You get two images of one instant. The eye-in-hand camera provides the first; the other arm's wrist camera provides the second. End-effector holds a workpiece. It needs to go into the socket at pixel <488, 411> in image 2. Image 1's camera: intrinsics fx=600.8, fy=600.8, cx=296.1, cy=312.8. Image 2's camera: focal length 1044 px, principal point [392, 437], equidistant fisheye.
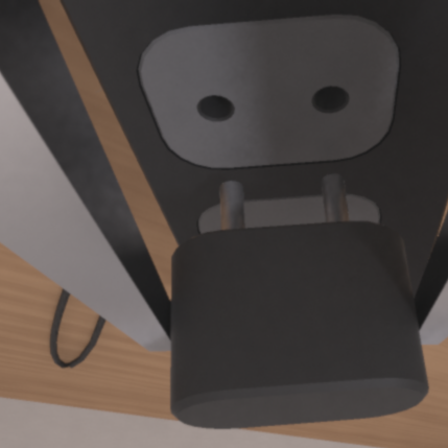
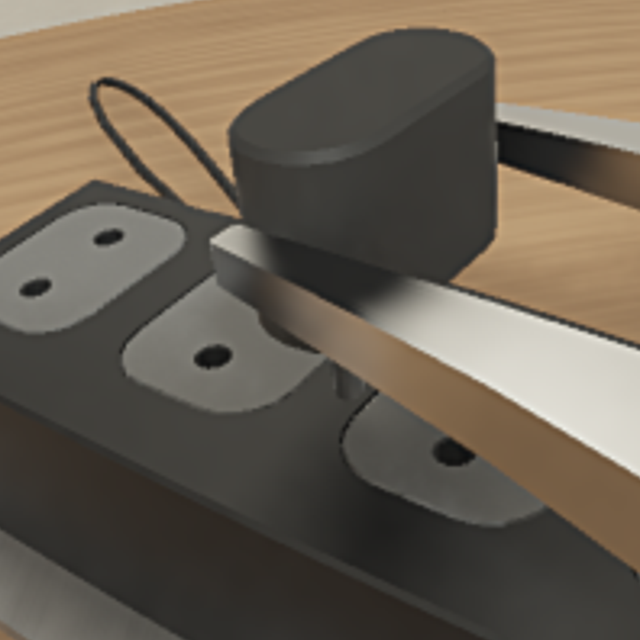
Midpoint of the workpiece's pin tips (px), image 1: [282, 182]
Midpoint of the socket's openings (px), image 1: [273, 104]
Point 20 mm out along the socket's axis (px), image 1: [276, 206]
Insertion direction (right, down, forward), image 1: [-0.04, -0.92, 0.40]
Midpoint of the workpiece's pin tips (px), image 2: [389, 356]
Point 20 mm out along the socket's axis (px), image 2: [489, 295]
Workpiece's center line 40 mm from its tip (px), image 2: [369, 109]
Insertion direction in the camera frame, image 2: [0.05, 0.74, 0.67]
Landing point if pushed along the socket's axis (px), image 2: [391, 375]
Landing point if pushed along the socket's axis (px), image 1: [281, 166]
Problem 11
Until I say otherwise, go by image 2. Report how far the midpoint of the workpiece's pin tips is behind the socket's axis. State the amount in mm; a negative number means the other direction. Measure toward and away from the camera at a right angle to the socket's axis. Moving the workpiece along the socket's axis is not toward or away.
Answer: 8.7
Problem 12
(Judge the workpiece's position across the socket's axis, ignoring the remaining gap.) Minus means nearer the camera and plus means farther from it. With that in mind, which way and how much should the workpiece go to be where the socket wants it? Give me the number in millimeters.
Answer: -8.7 mm
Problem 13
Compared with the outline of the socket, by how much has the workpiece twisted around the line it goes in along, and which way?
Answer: Clockwise, 3°.
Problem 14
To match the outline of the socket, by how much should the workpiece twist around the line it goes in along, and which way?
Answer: Anticlockwise, 3°.
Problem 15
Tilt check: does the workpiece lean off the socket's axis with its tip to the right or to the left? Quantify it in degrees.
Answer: Right, 1°
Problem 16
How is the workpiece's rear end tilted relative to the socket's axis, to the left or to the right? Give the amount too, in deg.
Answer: Left, 1°
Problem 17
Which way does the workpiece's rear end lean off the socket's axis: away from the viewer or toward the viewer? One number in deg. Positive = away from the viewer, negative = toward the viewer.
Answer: -2
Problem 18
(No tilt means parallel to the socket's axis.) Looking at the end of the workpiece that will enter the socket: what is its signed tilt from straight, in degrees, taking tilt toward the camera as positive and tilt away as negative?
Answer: -2°
